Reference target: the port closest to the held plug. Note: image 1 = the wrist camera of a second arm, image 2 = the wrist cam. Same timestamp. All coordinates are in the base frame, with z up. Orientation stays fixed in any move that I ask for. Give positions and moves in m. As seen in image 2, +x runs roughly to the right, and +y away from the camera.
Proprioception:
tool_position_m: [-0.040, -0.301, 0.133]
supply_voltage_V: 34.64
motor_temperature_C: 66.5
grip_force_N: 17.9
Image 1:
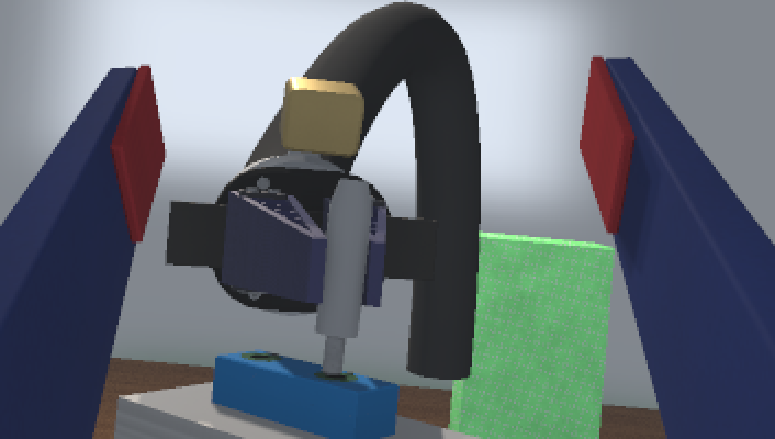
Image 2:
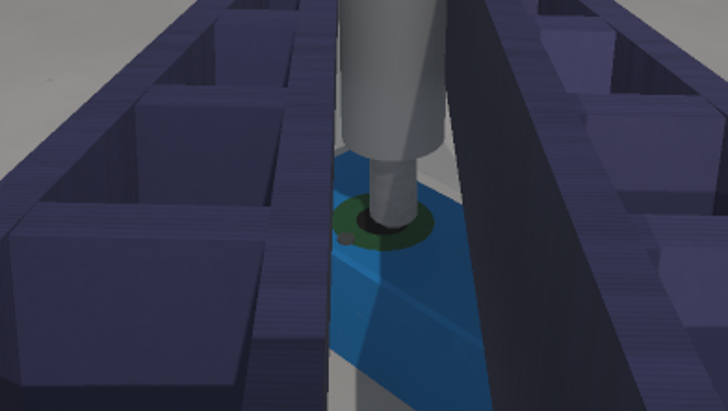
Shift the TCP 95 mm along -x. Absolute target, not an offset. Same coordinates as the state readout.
[-0.135, -0.301, 0.133]
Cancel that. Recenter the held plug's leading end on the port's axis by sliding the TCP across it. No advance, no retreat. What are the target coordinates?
[-0.041, -0.301, 0.133]
